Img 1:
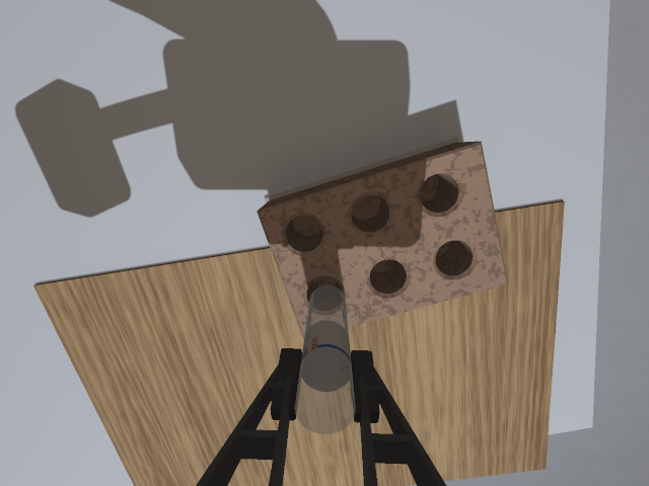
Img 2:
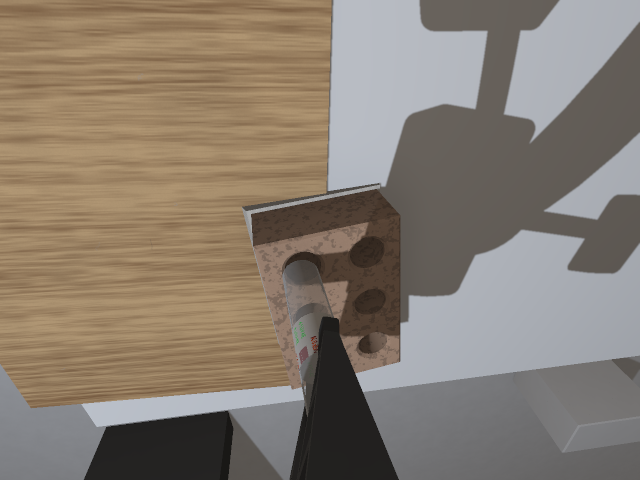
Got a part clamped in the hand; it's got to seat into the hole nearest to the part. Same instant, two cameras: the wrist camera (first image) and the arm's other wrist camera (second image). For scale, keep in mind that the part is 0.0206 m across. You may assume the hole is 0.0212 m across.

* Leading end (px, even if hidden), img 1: (327, 300)
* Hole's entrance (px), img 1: (324, 296)
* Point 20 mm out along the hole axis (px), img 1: (323, 311)
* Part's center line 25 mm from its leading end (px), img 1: (327, 321)
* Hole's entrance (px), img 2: (303, 269)
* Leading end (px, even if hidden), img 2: (300, 274)
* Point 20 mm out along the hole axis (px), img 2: (309, 291)
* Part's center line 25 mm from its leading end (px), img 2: (307, 303)
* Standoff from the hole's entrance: 2 mm
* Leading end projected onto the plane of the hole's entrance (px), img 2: (299, 271)
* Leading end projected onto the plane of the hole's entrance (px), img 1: (327, 299)
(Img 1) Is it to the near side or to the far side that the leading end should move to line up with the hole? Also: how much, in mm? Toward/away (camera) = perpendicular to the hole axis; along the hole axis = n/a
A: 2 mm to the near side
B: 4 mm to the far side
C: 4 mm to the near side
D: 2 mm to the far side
A
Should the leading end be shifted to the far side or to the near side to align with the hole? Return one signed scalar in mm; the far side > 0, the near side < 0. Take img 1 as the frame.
-2
